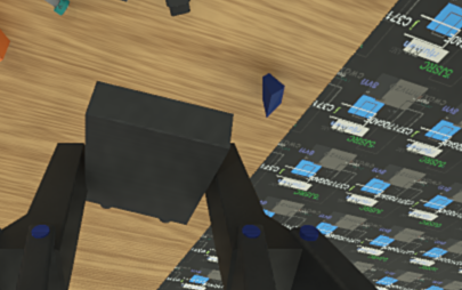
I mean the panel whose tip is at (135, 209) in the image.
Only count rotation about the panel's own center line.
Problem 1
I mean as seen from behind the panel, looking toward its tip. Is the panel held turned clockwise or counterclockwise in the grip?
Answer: Clockwise
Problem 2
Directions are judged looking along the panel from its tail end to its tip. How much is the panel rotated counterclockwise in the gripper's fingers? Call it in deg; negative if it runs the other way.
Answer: -11
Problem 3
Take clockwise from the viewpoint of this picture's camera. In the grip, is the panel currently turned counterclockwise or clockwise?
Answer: Clockwise
